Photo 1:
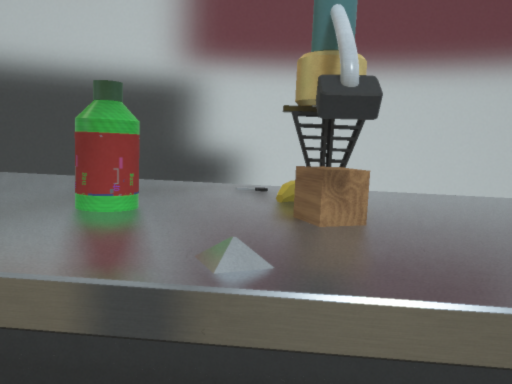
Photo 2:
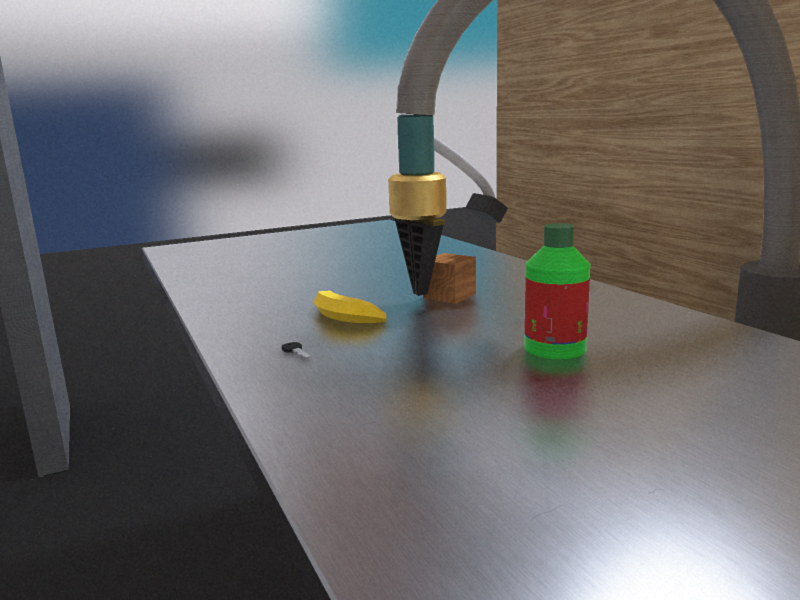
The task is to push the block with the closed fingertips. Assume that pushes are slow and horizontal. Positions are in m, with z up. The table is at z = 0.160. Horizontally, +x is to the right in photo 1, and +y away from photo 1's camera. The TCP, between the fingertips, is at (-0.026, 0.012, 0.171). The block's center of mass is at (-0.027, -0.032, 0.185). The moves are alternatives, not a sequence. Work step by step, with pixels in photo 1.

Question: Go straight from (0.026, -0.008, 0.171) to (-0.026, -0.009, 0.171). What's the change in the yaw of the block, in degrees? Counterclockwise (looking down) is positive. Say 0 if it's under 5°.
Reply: Center of mass: (330, 194)
Path: (377, 208) to (326, 206)
Looking along the push, its line passes 0.023 m right of the center of mass.
Pushing on the right turns it counterclockwise.
Answer: 46

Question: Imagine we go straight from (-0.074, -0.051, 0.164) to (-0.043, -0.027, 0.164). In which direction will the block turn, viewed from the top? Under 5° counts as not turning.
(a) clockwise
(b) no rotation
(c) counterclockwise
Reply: Center of mass: (330, 194)
Path: (280, 217) to (311, 215)
Looking along the push, its line passes 0.014 m left of the center of mass.
Pushing on the left turns it clockwise.
Answer: a
